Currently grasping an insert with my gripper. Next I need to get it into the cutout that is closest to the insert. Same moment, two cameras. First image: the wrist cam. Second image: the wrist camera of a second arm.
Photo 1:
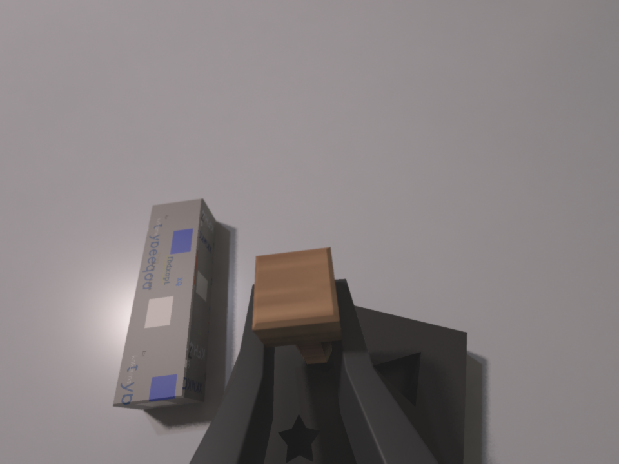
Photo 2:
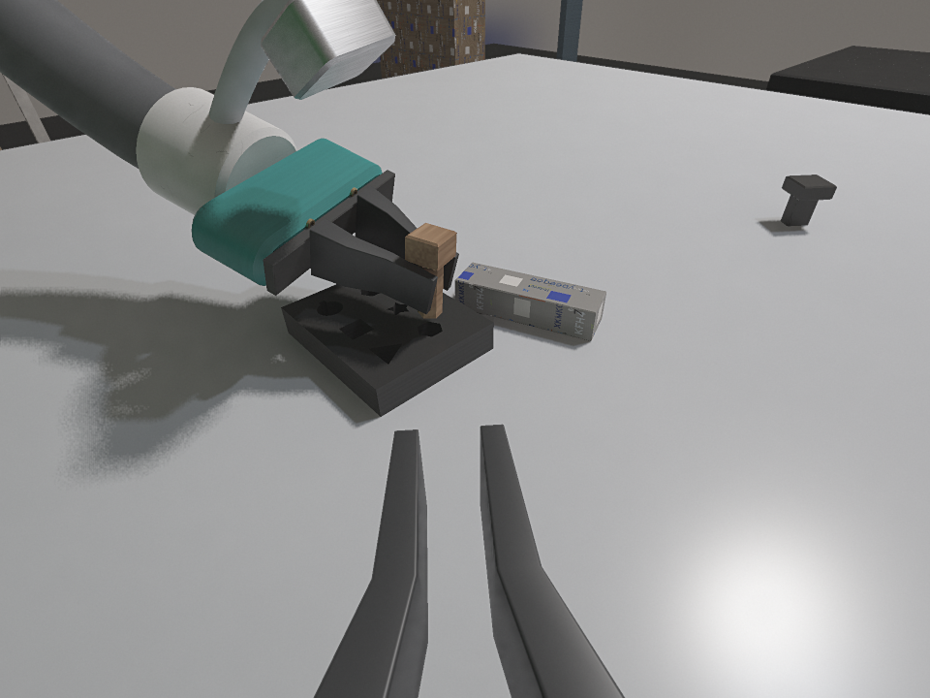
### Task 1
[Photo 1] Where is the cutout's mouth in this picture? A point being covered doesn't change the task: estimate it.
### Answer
(321, 351)

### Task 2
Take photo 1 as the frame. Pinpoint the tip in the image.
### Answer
(315, 345)

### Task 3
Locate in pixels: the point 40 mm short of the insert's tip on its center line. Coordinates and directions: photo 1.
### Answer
(296, 292)

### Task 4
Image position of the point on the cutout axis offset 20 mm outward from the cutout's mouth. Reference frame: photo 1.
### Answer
(317, 337)

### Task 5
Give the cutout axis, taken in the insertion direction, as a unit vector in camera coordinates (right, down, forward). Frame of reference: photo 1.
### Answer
[0.09, 0.53, 0.84]

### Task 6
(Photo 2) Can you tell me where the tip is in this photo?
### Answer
(429, 312)

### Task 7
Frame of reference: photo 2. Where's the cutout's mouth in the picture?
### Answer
(429, 329)

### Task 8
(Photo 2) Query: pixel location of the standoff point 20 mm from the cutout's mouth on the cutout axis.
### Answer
(427, 296)

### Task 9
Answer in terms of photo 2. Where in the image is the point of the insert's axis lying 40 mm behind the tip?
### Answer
(431, 240)

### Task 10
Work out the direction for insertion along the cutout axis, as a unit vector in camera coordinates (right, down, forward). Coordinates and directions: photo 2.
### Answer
[0.02, 0.78, 0.62]

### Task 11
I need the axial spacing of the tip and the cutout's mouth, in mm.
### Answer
9.7 mm

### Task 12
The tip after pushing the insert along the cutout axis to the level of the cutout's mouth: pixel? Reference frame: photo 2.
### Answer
(431, 327)

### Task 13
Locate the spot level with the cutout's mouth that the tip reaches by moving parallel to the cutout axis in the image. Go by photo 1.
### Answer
(317, 352)

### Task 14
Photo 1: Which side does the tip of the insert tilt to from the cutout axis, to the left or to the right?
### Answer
Right

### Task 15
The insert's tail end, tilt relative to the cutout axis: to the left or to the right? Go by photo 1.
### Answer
Left

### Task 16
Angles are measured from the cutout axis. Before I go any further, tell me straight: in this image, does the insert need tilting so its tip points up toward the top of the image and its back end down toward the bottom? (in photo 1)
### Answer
Yes

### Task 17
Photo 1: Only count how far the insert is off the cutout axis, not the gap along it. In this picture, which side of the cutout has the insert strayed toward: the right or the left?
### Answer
It has strayed toward the left.

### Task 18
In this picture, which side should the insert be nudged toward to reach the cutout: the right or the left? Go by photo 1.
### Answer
It should be nudged toward the right.

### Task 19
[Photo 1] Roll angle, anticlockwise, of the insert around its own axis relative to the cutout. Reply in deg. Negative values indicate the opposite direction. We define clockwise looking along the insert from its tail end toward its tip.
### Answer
19.7

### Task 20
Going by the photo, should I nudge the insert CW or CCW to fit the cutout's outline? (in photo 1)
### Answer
Nudge it 19.7° CW.

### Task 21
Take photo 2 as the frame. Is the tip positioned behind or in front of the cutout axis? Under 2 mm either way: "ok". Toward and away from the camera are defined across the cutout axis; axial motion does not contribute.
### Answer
ok

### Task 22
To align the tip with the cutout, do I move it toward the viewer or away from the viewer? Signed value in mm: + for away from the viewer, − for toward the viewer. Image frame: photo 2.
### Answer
-1.2
